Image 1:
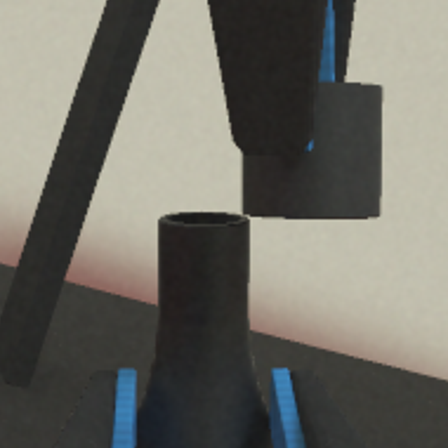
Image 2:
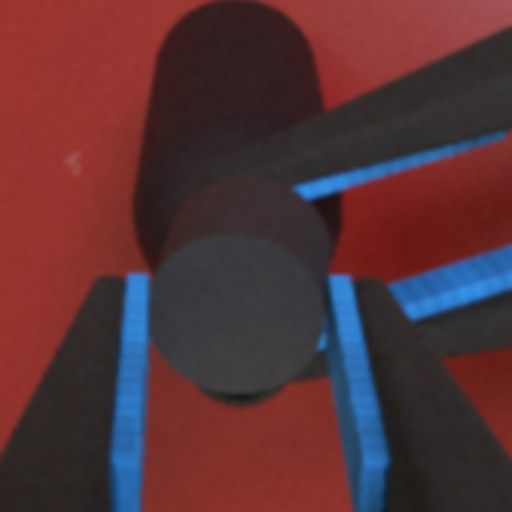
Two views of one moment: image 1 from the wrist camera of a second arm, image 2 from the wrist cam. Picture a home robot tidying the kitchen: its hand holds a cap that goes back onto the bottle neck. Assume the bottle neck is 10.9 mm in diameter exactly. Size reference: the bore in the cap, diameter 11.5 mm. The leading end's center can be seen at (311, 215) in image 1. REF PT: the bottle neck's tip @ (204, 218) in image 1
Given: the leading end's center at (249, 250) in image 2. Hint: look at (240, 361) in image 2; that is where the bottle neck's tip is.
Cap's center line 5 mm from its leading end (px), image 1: (311, 172)
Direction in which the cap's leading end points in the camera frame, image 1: [-0.01, 1.00, 0.05]
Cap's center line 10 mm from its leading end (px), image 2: (240, 292)
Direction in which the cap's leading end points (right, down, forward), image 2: [0.10, -0.30, 0.95]
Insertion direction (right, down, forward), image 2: [0.00, -0.29, 0.96]
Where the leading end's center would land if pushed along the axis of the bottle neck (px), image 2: (249, 246)
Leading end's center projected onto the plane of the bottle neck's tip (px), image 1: (310, 223)

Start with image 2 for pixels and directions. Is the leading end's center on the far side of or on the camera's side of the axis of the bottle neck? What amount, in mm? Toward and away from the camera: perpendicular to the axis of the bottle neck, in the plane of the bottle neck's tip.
12.8 mm to the camera's side

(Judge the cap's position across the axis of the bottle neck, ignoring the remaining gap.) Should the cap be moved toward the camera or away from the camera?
away from the camera

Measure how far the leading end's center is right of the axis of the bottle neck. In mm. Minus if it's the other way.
1.2

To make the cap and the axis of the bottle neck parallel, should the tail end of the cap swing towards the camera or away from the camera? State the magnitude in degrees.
1° towards

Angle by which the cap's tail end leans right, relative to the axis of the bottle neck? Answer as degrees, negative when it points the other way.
-6

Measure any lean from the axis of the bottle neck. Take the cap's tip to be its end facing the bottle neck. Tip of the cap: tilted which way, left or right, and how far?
6° to the right

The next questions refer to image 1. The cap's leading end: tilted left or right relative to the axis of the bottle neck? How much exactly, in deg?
0°

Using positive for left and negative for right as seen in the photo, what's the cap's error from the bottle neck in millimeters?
-12.5 mm

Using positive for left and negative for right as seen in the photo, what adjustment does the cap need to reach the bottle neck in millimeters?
+12.5 mm
